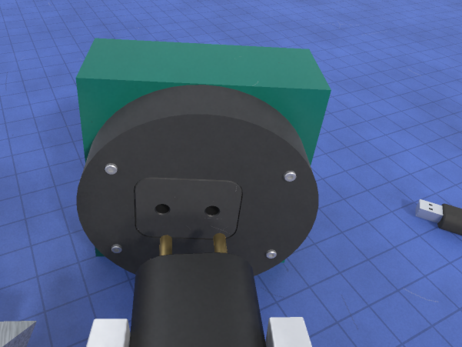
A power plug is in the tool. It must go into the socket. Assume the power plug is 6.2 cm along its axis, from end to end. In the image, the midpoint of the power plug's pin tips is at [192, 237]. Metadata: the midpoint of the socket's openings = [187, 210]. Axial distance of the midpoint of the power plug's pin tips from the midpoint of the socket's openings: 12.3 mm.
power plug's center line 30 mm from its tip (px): [196, 317]
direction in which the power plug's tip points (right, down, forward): [-0.04, -0.55, 0.83]
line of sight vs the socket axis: 46.6°
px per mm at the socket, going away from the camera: 1.9
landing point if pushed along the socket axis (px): [192, 211]

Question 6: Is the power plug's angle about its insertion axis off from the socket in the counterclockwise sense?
Yes.

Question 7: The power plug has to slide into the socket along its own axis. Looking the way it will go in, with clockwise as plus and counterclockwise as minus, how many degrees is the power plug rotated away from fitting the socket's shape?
-3.9°

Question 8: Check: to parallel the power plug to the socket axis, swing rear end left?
yes

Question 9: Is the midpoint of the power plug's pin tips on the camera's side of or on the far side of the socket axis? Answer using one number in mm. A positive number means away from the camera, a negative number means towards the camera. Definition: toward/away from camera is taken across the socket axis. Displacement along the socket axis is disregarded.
+0.5
